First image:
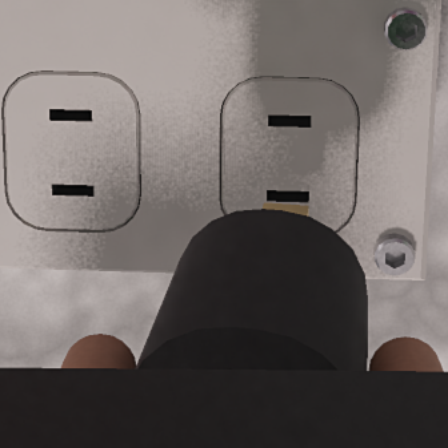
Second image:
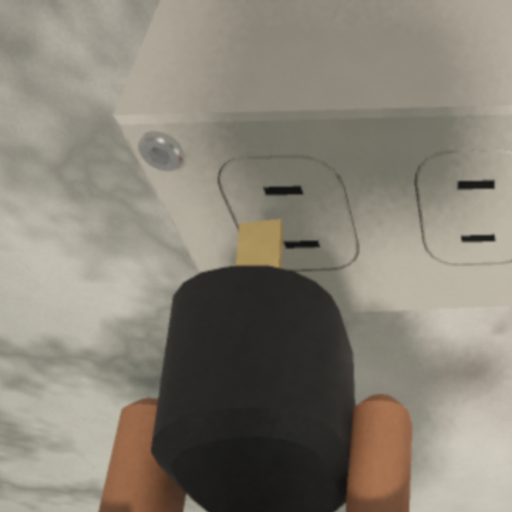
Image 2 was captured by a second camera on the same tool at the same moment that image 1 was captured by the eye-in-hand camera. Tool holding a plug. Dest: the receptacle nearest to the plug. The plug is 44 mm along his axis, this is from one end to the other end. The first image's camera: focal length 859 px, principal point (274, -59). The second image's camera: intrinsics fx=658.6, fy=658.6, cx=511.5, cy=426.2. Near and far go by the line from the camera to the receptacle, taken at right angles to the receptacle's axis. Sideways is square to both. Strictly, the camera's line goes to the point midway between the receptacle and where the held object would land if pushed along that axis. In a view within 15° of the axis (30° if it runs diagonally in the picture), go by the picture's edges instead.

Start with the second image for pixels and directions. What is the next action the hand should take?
Swing the plug's back end 5 deg left, pivoting on its tip. Shift the plug 2.2 mm right and 6.1 mm to the far side. Then slide it straight in.
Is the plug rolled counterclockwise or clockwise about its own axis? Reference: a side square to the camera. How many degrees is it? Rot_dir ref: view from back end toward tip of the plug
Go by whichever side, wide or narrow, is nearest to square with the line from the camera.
18 deg counterclockwise
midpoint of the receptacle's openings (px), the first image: (288, 159)
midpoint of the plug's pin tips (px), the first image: (285, 249)
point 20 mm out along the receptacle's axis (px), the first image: (288, 223)
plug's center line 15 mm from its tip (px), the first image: (273, 312)
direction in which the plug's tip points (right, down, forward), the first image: [0.11, -0.17, 0.98]
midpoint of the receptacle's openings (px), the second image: (292, 218)
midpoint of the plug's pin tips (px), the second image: (273, 252)
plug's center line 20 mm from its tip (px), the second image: (269, 347)
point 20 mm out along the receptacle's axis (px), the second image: (280, 299)
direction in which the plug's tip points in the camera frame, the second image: [-0.15, -0.85, 0.50]
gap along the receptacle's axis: 15.5 mm
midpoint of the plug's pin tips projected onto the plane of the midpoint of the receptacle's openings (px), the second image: (284, 190)
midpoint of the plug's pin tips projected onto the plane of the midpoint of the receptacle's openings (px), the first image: (286, 197)
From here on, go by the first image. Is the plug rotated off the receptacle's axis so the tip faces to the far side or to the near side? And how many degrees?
0 deg
